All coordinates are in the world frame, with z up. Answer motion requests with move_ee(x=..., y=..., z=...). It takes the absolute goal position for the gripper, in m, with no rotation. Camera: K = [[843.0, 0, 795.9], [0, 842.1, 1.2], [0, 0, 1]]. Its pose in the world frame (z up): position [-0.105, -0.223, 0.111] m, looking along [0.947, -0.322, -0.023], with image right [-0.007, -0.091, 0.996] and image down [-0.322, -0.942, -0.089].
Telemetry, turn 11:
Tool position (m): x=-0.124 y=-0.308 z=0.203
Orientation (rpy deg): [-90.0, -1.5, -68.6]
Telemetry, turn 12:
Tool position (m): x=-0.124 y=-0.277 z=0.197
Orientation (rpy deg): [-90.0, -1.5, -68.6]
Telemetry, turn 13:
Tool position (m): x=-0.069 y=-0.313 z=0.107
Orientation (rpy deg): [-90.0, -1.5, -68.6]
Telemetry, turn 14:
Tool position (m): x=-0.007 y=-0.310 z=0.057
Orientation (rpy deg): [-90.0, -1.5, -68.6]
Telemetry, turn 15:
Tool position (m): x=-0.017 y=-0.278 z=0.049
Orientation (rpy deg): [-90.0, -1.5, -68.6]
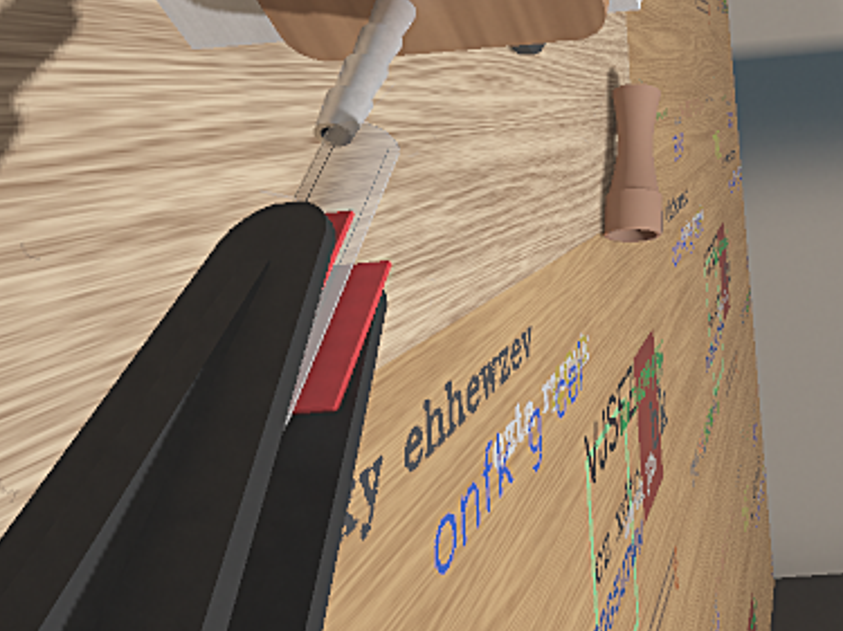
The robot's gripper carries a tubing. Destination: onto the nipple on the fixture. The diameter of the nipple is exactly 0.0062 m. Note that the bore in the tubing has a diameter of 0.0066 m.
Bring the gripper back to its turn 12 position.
move_ee(x=-0.124, y=-0.277, z=0.197)
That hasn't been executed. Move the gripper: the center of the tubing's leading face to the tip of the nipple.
move_ee(x=-0.018, y=-0.276, z=0.046)
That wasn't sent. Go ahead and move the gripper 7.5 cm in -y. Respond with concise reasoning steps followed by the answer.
Now at x=-0.017 y=-0.278 z=0.049
Move by x=0.000 y=-0.075 z=0.000
x: -0.017 + 0.000 = -0.017
y: -0.278 - 0.075 = -0.353
z: 0.049 + 0.000 = 0.049
Final answer: move_ee(x=-0.017, y=-0.353, z=0.049)
